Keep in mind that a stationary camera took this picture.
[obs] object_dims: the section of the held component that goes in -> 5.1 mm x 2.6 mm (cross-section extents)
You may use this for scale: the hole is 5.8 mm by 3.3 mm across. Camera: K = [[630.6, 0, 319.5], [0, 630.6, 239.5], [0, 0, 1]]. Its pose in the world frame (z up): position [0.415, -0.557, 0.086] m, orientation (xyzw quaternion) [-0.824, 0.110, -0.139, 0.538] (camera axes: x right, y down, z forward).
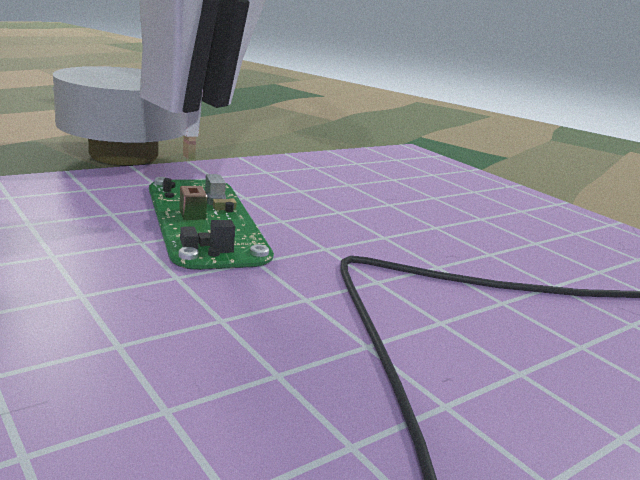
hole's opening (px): (193, 190)
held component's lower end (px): (189, 157)
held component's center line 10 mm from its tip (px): (190, 129)
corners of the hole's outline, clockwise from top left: (187, 187), (196, 187), (199, 193), (190, 193)
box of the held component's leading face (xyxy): [182, 155, 195, 159]
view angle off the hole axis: 71°
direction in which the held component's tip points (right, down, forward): [-0.11, 0.92, 0.38]
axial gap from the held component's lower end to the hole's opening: 11.8 mm
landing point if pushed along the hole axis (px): (188, 189)
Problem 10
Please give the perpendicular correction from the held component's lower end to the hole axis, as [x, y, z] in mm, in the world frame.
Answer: [1.8, -1.2, 0.0]
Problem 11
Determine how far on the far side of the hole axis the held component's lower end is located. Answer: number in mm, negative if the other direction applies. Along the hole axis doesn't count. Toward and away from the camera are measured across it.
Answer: 0.9
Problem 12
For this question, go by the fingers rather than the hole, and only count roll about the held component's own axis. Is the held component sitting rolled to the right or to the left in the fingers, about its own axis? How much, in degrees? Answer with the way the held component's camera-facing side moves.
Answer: Hard to tell from this view: probably between 44° left and 12° left. A closer look or another angle would help.
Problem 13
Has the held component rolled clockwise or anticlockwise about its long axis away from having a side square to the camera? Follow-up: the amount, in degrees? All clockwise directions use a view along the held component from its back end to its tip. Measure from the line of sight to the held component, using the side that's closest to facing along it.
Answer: Hard to tell from this view: probably between 1° anticlockwise and 33° anticlockwise. I'd look again from closer, or from another side.
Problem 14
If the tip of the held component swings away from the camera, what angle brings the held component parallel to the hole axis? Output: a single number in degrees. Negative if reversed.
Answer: 0
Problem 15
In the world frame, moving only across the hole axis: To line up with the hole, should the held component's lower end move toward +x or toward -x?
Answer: +x
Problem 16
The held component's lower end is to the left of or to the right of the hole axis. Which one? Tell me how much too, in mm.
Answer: left, 2.0 mm
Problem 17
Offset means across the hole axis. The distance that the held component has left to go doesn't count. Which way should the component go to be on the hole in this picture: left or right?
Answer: right
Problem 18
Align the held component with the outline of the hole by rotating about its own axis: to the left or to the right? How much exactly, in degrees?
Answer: Can't tell exactly from this view: probably between 27° left and 4° right. A closer look or another angle would help.
